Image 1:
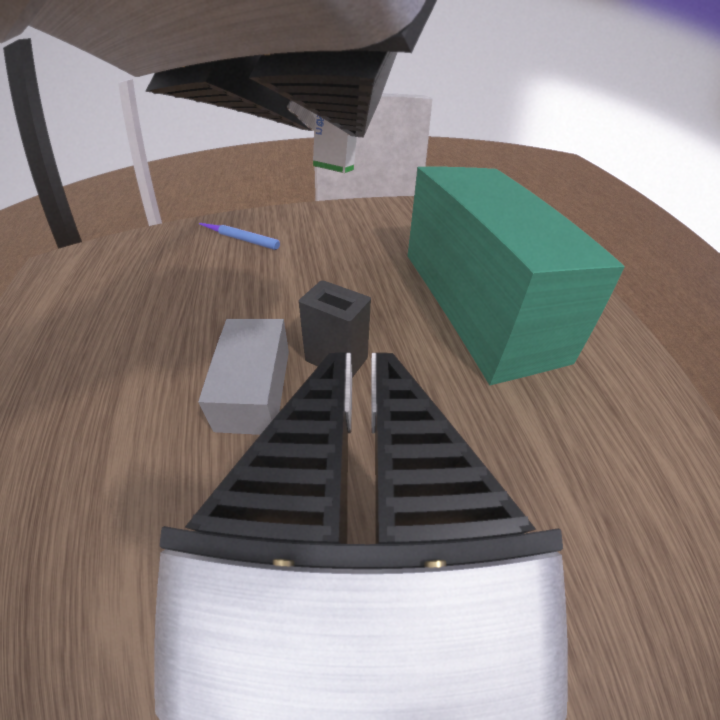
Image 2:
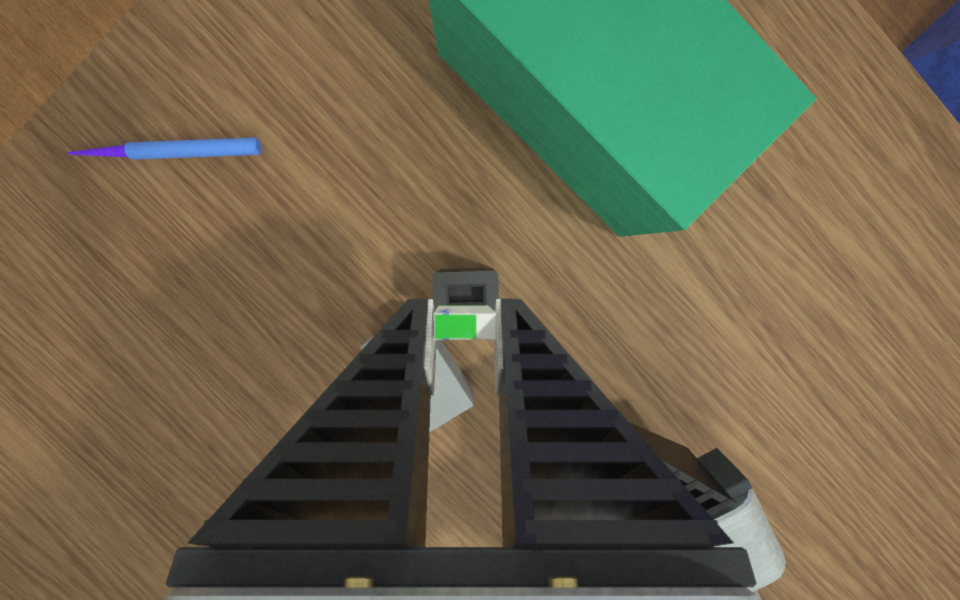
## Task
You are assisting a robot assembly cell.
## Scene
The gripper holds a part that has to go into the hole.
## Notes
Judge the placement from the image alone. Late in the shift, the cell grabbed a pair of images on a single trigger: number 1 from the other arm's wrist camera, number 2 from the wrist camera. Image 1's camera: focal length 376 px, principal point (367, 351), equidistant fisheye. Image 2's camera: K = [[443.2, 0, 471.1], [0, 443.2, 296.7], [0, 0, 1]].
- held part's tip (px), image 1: (333, 168)
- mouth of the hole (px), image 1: (334, 299)
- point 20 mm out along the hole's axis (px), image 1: (334, 264)
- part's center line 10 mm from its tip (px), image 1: (334, 144)
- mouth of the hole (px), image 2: (465, 294)
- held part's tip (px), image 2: (463, 315)
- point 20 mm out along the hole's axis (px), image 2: (465, 299)
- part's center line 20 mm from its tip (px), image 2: (464, 321)
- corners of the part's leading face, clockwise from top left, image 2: (438, 305), (487, 305), (487, 325), (438, 325)
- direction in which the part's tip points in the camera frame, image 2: [-0.03, -0.04, 1.00]
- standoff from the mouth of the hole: 66.4 mm
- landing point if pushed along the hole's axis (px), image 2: (465, 294)
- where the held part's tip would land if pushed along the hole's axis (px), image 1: (334, 299)

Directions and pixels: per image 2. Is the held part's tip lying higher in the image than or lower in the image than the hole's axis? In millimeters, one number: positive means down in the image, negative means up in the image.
0.0

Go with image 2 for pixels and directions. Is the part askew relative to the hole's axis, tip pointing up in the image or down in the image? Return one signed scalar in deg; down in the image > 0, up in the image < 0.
3

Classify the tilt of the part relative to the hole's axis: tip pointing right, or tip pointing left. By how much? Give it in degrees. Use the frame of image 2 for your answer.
left, 2°

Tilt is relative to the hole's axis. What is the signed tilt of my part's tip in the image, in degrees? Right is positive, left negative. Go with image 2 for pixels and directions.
-2°

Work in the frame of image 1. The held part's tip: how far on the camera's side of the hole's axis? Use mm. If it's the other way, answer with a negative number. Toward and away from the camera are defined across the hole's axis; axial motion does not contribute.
0.0
